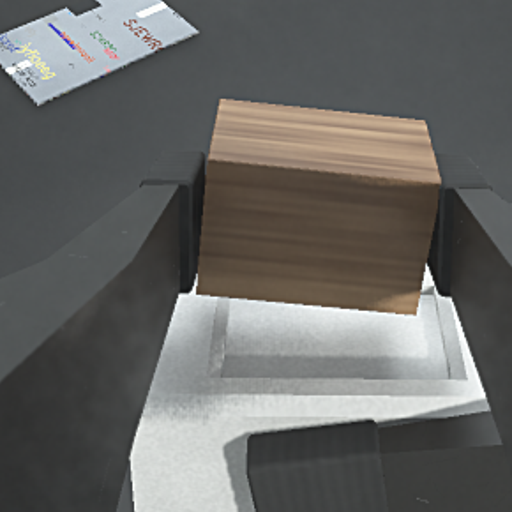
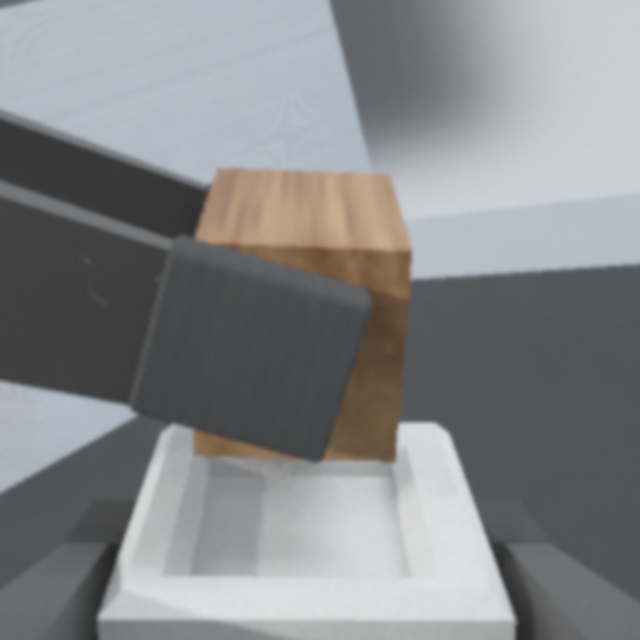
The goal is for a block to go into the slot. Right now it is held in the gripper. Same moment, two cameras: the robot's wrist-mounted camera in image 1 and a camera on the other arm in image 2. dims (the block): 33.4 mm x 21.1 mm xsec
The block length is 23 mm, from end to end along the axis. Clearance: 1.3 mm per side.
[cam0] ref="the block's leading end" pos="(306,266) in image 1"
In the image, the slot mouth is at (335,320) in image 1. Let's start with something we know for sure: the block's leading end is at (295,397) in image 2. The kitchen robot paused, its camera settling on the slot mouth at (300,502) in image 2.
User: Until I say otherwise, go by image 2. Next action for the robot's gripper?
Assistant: Swing the block's tail end 2 degrees left and 6 degrees away from the camera, pivoting on its leading end. Move the block 0.49 cm towards the camera. Then slide it straight in.
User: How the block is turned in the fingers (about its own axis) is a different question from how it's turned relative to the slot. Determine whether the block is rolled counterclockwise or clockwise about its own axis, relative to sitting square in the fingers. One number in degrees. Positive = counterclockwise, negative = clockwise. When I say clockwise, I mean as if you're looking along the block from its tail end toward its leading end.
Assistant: 0
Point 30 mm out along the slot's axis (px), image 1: (340,162)
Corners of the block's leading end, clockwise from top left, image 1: (208,221), (403,241), (416,316), (195,295)
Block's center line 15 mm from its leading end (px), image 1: (318,184)
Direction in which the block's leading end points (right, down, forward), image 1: [-0.12, 0.91, 0.39]
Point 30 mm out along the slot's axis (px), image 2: (300,244)
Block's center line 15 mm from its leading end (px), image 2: (300,274)
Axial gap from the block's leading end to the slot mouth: 1.12 cm
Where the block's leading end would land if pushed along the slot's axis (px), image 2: (295,487)
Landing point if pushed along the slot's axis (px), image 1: (305,322)
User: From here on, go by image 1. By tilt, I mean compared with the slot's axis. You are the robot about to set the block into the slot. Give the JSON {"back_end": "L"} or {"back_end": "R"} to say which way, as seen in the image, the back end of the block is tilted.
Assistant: {"back_end": "R"}
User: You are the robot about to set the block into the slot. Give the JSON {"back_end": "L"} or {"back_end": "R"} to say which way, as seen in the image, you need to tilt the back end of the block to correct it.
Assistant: {"back_end": "L"}
